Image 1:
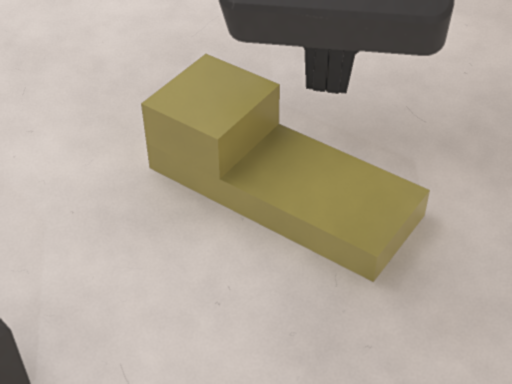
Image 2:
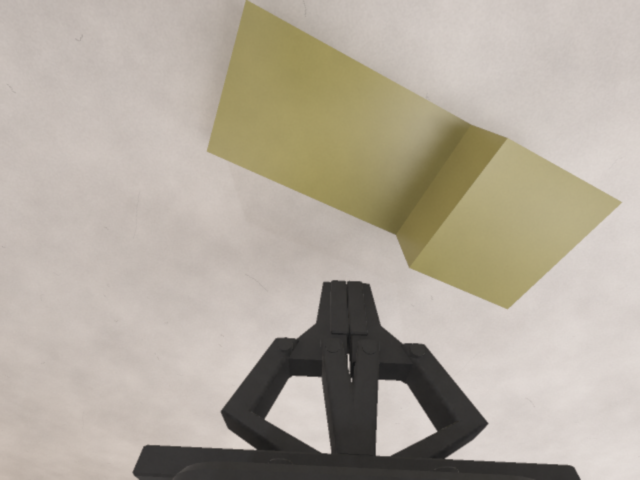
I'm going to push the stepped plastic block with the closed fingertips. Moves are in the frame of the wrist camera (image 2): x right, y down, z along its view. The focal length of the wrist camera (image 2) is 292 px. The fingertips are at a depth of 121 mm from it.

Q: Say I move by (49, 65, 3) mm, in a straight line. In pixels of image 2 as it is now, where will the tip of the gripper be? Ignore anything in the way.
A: (461, 443)

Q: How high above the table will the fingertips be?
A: 50 mm

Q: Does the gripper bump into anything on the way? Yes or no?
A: No
